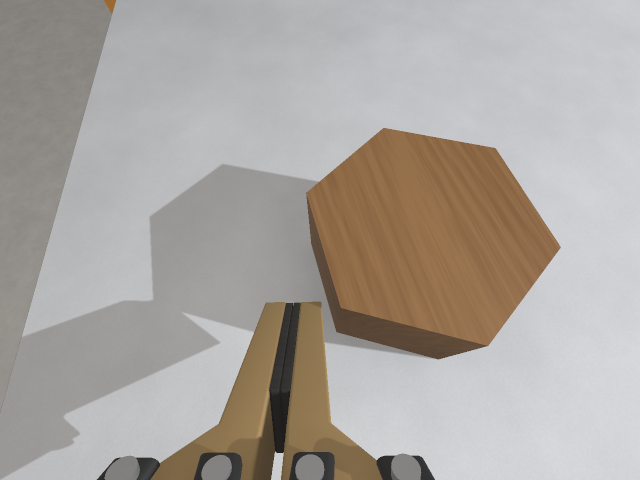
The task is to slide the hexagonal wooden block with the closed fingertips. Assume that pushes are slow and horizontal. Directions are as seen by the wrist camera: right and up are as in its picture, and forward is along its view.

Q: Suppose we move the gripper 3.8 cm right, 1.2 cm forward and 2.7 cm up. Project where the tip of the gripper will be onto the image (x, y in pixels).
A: (400, 245)

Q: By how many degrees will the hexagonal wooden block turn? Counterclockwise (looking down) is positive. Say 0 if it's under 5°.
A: 0

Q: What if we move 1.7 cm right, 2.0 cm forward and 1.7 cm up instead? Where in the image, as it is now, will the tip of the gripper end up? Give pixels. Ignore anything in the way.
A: (342, 271)

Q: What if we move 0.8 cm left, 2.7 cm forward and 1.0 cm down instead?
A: (279, 333)

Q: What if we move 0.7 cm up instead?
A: (294, 305)

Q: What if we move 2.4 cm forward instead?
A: (299, 311)
